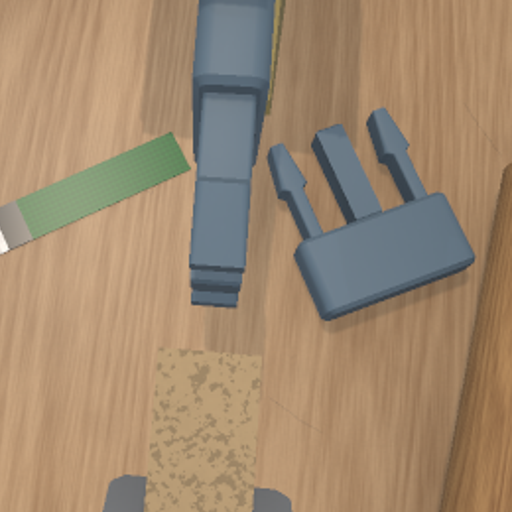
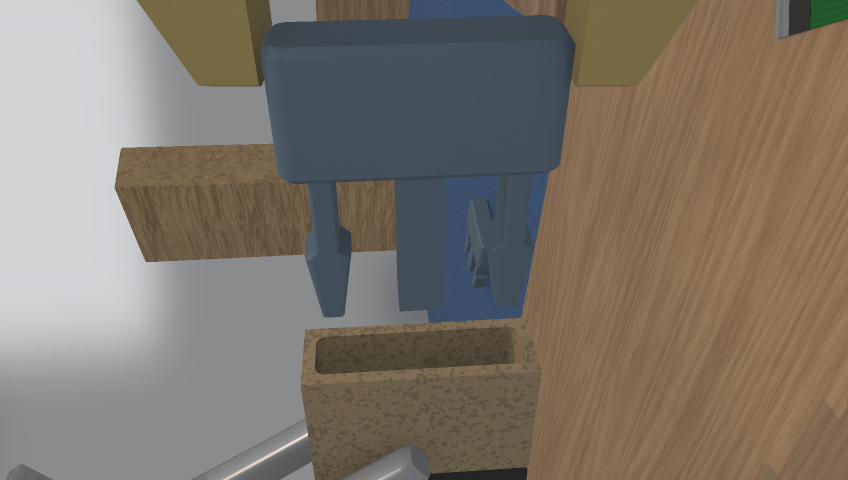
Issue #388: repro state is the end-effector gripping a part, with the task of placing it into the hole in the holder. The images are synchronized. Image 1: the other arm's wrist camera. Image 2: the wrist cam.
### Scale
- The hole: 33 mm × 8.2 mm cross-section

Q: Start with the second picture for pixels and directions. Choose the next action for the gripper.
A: It's lined up and straight, so push it straight in.
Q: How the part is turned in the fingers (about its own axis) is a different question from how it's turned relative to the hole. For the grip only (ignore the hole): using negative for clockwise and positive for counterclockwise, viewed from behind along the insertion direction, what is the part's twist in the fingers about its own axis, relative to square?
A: 4°
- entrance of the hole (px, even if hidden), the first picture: (208, 369)
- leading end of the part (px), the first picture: (215, 288)
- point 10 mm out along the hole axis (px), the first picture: (213, 297)
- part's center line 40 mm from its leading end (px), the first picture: (234, 27)
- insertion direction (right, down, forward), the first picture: [-0.10, 0.97, -0.24]
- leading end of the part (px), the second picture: (419, 296)
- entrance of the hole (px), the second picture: (419, 349)
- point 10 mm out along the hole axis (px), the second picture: (419, 302)
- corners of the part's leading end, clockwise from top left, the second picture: (324, 286), (510, 276), (518, 307), (322, 317)
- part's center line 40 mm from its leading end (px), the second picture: (418, 36)
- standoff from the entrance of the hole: 11.3 mm
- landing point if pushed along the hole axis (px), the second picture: (419, 350)
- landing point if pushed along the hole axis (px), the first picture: (209, 369)
